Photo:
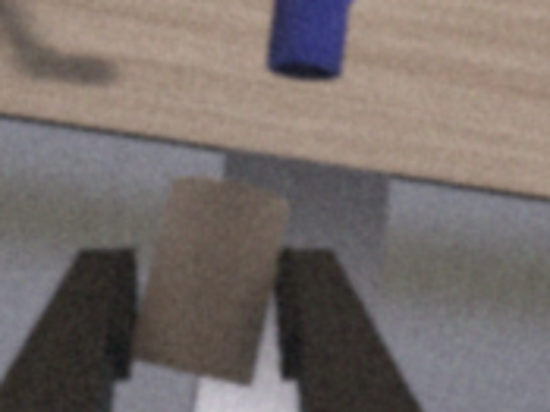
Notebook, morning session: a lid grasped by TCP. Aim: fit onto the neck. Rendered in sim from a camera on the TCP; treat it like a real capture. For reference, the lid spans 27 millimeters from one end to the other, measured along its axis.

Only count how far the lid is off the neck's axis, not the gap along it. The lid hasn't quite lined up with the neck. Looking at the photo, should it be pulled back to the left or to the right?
It should be pulled back to the right.
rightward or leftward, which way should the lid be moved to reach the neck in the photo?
rightward
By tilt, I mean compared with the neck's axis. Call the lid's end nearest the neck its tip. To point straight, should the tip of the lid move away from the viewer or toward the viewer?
toward
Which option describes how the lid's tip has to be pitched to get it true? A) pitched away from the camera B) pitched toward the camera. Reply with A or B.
B
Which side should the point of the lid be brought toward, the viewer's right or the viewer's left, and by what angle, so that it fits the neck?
The viewer's left, 5°
